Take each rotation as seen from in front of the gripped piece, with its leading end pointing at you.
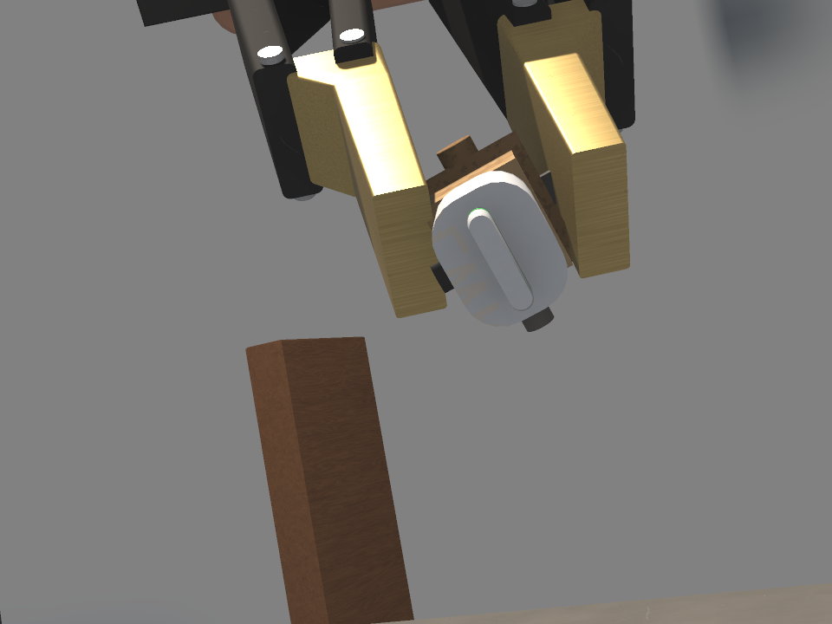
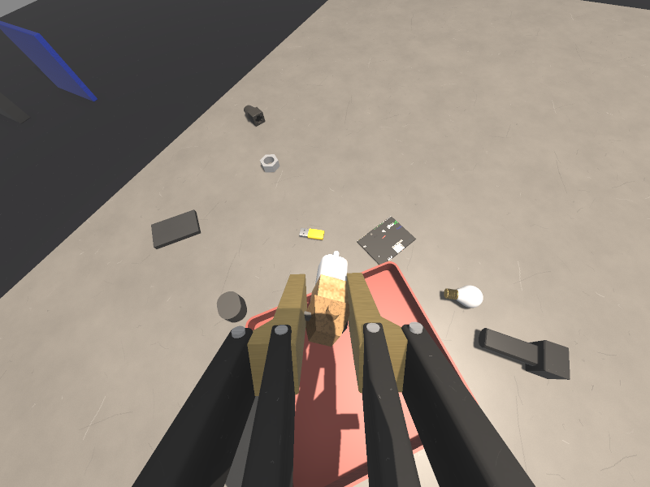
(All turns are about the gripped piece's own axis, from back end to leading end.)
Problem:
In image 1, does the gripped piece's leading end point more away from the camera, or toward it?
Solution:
toward
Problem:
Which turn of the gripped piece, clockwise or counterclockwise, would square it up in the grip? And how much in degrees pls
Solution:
18.0 deg clockwise
